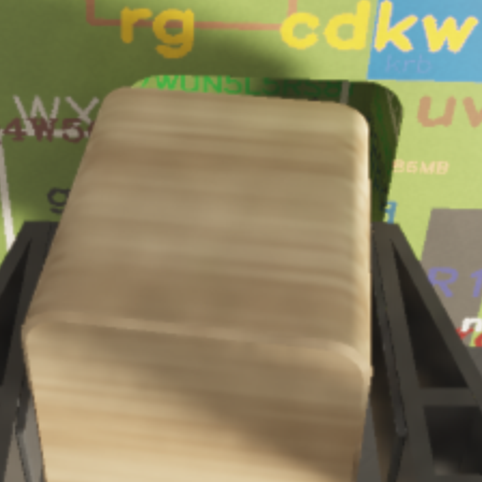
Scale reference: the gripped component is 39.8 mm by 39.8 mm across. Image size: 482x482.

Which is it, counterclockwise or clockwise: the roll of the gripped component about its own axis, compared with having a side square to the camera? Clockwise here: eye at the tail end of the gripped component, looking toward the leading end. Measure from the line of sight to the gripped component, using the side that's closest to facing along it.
Counterclockwise
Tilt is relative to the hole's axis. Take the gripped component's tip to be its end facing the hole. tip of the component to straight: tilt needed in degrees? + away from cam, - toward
-2°
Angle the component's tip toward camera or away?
toward
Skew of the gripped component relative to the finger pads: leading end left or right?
Right
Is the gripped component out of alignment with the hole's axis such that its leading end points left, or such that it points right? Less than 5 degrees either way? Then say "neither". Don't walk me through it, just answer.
Right
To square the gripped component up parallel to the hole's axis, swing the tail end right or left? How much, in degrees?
7 degrees right
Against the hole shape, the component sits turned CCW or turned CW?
CCW
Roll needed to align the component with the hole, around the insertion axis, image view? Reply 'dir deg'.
cw 2
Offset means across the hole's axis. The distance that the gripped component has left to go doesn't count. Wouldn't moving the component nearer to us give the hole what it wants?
No
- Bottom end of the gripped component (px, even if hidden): (231, 192)
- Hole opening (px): (256, 182)
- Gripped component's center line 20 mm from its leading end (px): (216, 292)
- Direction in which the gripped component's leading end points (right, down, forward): [0.13, -0.52, 0.84]
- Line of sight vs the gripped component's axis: 44 degrees
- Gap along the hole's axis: 4.4 mm
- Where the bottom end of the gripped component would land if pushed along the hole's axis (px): (231, 172)
